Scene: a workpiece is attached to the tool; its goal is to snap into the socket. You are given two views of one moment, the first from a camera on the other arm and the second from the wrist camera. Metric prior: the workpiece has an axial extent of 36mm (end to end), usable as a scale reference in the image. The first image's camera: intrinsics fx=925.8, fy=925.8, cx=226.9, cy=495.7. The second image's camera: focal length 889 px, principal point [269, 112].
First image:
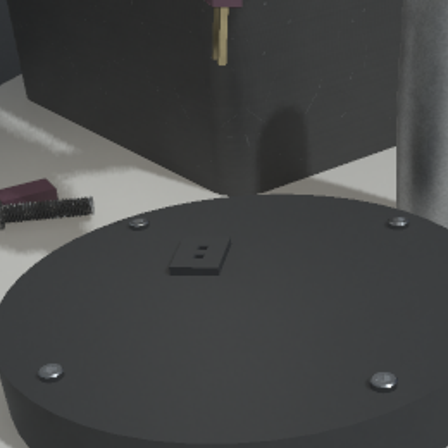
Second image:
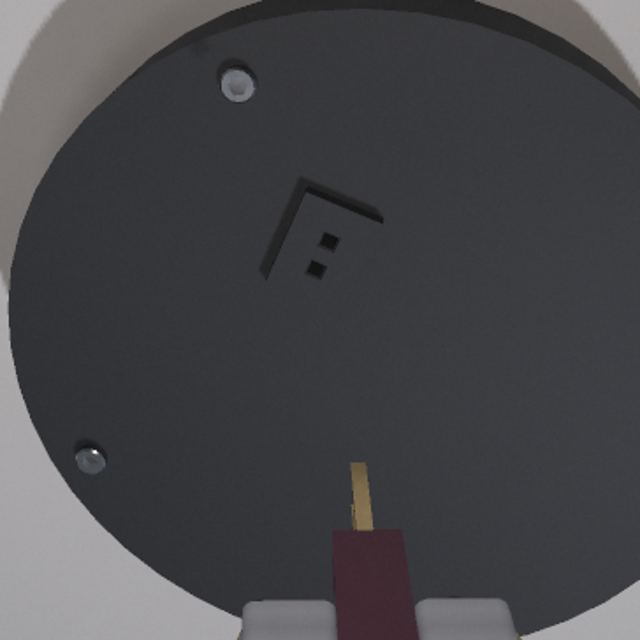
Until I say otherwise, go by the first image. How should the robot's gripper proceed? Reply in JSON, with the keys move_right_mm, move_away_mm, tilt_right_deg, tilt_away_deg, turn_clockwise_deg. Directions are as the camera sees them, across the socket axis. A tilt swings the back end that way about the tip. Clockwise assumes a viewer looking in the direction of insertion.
{"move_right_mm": -8.3, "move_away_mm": 1.6, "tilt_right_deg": -7, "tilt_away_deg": -3, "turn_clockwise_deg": 23}
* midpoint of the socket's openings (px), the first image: [200, 251]
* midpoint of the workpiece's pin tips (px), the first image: [219, 61]
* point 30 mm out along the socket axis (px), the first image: [187, 126]
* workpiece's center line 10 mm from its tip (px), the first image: [220, 9]
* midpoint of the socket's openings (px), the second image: [322, 256]
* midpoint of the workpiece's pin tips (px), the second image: [358, 489]
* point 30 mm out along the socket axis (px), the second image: [296, 380]
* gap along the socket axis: 43.2 mm
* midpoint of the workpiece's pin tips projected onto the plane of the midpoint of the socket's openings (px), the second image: [376, 276]
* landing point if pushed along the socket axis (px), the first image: [234, 251]
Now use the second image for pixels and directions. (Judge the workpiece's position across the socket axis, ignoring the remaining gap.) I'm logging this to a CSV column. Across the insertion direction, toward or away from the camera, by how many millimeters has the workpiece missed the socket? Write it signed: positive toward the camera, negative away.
-1.9
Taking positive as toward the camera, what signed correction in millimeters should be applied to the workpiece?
+1.9 mm
